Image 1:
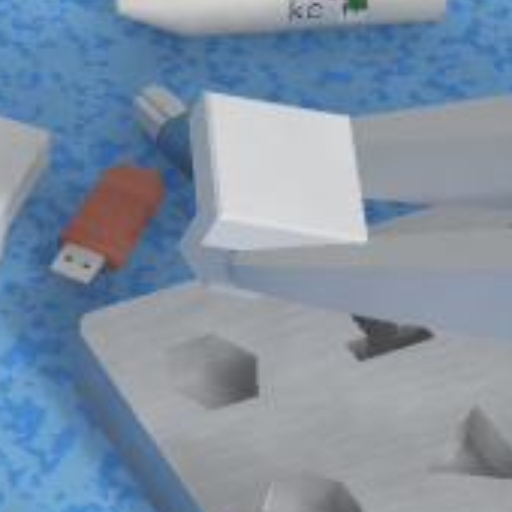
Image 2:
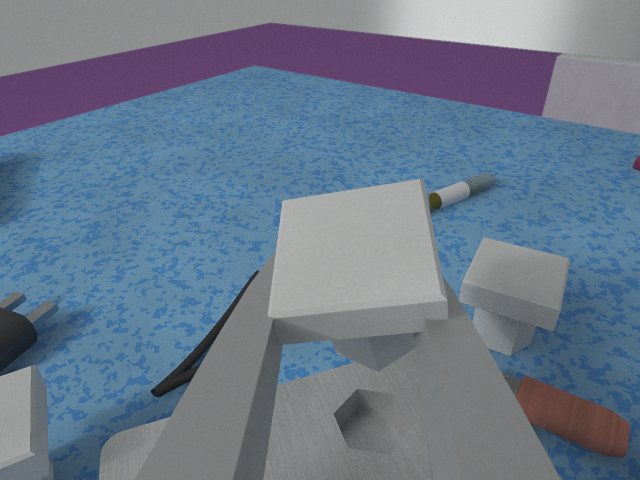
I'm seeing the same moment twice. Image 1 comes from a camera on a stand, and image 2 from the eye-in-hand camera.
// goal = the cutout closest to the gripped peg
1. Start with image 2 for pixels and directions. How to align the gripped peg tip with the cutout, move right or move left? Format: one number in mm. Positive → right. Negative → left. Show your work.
Tip at (376, 331), cutout at (372, 419)
Gap along the axis ≈ 40.6 mm
Pushed straight in, it lands at (371, 417)
Its miss has a component of 1.4 px left
Scale that way ≈ 2.97 px/mm
Offset = 1.4 / 2.97 = 0.5 mm
Answer: 0.5
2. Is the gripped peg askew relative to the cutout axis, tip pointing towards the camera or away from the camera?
away
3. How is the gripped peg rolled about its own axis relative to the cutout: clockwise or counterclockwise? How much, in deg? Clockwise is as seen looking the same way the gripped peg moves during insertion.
23° clockwise
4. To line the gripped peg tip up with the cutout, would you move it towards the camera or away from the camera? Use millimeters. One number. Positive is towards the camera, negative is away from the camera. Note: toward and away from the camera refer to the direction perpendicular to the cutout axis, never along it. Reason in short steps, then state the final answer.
Image 2: tip at (376, 331), cutout at (372, 419)
Image 1: tip at (225, 257), cutout at (212, 371)
Let g be the gap along the axis, d the offset away from image 2's camera, and s the offset to the right in image 2
s ≈ -0.5 mm
In image 2 it looks 23.9 mm out along the axis: 0.57 g + 0.82 d = 23.9
In image 1 it looks 27.6 mm out along the axis: 0.69 g - 0.11 d + 0.71 s = 27.6
Solving: g = 40.7 mm, d = 0.9 mm
Answer: 0.9
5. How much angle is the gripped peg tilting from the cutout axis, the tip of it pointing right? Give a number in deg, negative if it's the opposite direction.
10
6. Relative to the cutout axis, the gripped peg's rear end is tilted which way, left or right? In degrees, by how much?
10° left
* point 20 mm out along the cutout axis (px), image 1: (220, 316)
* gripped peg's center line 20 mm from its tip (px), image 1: (255, 211)
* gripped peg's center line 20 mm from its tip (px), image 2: (365, 291)
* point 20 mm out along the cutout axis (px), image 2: (374, 380)
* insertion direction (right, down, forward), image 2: [0.03, 0.83, 0.56]
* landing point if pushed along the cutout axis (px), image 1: (208, 372)
